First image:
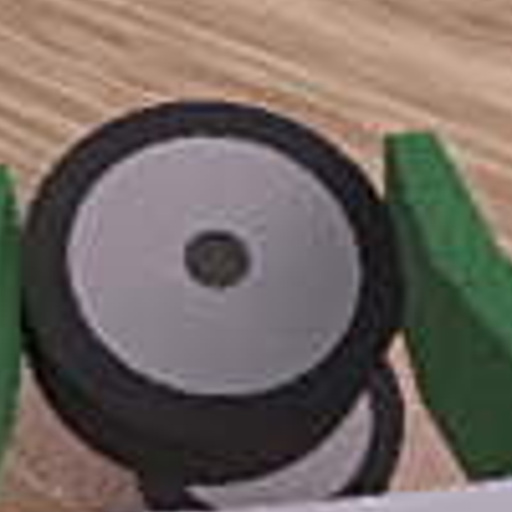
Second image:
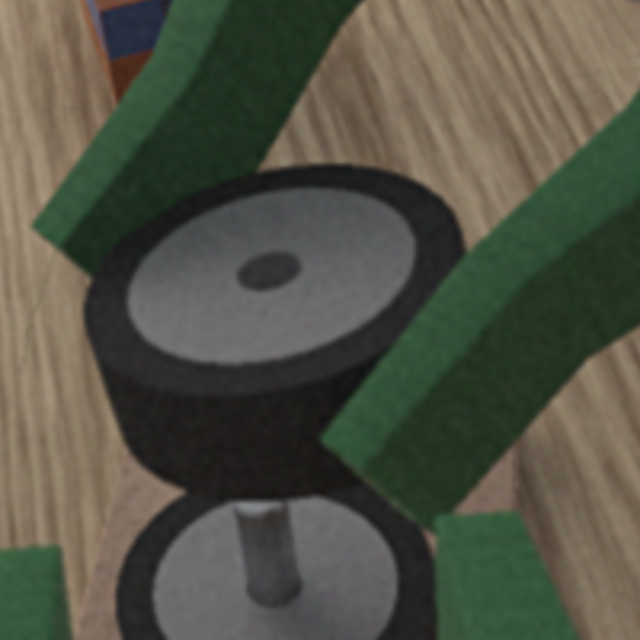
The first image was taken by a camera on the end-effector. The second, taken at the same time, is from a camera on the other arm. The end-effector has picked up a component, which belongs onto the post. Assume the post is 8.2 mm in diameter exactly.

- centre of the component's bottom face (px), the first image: (199, 319)
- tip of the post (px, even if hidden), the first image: (266, 374)
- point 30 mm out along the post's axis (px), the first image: (269, 295)
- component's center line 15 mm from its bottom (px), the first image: (213, 270)
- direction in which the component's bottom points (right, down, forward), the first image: [-0.06, 0.65, 0.76]
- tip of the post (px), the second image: (259, 493)
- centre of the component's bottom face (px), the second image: (298, 379)
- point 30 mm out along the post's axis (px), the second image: (235, 348)
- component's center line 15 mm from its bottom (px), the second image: (274, 290)
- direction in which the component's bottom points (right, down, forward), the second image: [0.26, 0.80, 0.54]
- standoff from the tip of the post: 29.2 mm
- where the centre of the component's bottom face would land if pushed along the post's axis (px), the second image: (317, 521)
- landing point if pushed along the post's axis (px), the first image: (205, 393)

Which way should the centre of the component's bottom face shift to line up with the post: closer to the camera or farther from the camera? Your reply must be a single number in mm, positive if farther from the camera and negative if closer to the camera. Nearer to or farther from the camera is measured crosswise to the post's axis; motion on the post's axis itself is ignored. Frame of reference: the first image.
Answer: 2.8

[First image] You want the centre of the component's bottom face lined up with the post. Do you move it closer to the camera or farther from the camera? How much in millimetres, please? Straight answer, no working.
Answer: farther, 2.8 mm

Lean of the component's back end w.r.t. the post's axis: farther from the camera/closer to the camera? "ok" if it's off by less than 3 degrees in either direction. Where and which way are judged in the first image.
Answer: ok

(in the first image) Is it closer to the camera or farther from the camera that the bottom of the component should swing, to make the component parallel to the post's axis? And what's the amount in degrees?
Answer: farther, 0.6 degrees

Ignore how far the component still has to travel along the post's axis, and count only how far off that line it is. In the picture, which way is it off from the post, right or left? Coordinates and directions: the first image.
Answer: left

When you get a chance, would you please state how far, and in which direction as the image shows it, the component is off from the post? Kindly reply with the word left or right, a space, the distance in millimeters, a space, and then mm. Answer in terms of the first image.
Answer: left 10.0 mm

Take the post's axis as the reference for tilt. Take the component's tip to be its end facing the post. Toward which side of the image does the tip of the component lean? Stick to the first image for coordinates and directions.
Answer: Left

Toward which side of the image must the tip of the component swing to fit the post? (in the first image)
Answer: Right

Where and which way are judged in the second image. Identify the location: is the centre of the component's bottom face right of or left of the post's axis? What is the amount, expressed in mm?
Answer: right, 7.8 mm

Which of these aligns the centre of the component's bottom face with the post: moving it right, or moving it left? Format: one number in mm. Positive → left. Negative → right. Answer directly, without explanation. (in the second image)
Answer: 7.8
